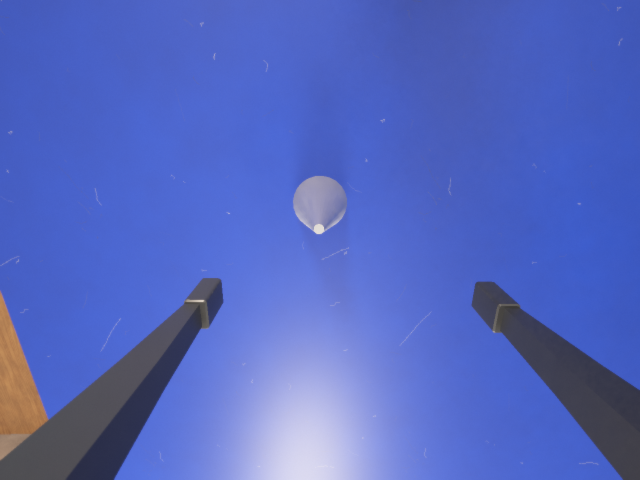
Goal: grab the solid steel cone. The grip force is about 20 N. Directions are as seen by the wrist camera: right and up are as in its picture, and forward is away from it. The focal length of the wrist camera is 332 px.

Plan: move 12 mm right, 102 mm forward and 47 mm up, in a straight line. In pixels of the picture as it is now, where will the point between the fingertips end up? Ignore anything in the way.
(352, 201)

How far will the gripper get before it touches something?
All the way

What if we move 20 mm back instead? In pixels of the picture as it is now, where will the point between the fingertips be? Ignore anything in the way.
(352, 302)

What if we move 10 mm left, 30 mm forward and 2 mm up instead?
(321, 278)
